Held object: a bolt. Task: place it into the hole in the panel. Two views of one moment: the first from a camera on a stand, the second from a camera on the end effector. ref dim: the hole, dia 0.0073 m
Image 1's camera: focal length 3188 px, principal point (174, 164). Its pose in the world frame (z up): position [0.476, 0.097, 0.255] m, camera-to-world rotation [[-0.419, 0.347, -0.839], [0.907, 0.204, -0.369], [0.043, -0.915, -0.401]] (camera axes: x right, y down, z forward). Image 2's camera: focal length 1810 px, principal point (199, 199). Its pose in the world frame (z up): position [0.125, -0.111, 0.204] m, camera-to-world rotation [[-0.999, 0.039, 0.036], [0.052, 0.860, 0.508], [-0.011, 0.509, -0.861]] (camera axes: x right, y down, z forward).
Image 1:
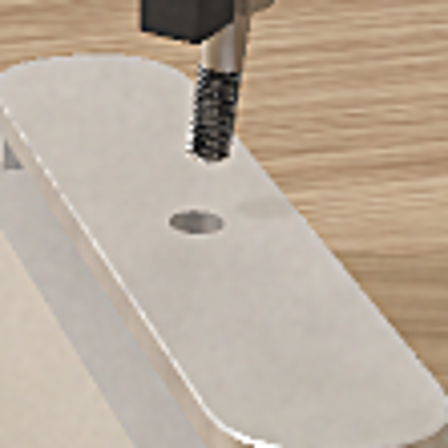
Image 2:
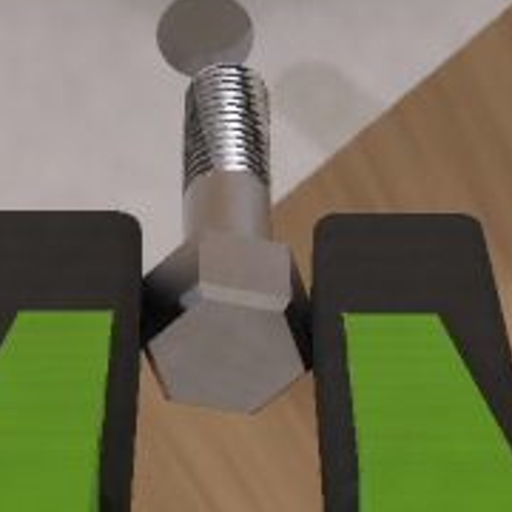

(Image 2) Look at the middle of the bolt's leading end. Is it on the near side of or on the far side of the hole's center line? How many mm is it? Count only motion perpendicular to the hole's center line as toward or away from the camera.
0 mm

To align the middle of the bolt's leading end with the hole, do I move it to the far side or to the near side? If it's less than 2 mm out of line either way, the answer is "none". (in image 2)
none

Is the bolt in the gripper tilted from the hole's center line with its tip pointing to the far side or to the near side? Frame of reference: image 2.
near side

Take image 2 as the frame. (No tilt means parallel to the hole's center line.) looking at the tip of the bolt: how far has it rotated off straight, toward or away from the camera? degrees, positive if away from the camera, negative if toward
-6°
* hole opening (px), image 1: (196, 222)
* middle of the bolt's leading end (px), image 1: (207, 153)
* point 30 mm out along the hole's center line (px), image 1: (207, 7)
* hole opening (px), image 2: (205, 36)
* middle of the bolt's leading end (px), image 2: (227, 96)
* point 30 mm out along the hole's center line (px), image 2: (201, 249)
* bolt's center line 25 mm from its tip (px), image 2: (226, 327)
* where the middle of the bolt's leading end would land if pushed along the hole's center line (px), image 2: (226, 38)
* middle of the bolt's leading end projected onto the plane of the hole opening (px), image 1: (204, 218)
